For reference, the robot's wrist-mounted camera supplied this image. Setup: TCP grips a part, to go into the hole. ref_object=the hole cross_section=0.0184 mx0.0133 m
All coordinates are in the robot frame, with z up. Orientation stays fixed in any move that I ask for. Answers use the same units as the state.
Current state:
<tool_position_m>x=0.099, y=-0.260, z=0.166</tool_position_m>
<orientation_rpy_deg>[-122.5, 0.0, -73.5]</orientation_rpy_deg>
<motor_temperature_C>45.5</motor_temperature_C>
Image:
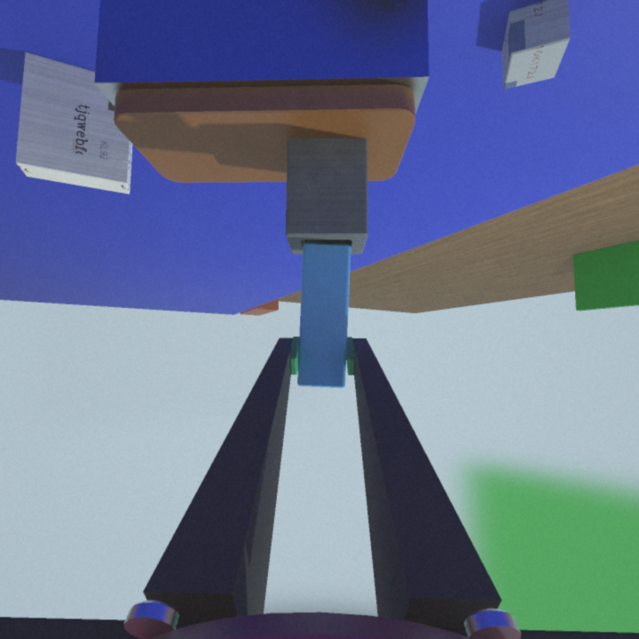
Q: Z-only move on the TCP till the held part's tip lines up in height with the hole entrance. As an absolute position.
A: x=0.099, y=-0.260, z=0.165
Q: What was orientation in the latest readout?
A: [-122.5, 0.0, -73.5]
